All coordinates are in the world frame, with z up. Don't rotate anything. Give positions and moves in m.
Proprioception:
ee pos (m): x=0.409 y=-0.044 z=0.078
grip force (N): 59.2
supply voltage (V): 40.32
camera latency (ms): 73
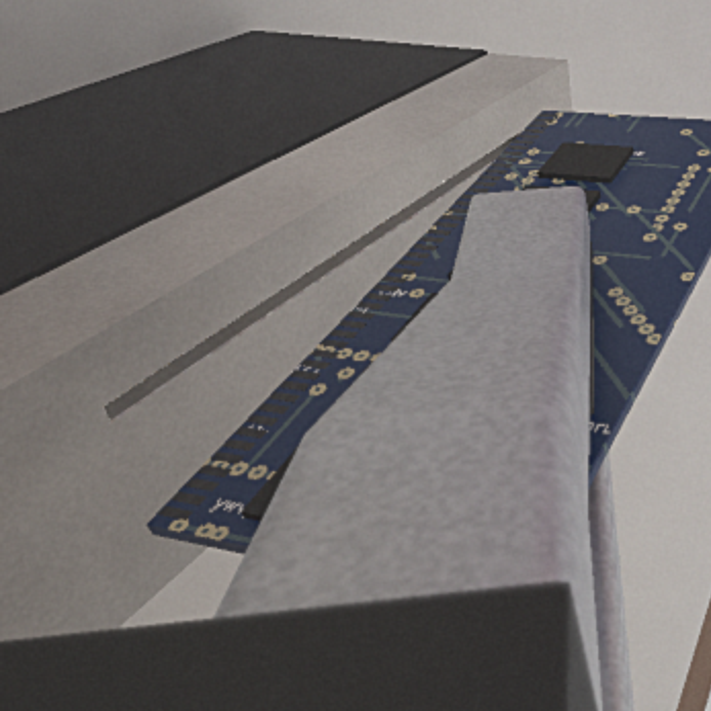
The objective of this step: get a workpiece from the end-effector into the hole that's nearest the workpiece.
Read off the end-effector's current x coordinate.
0.409 m
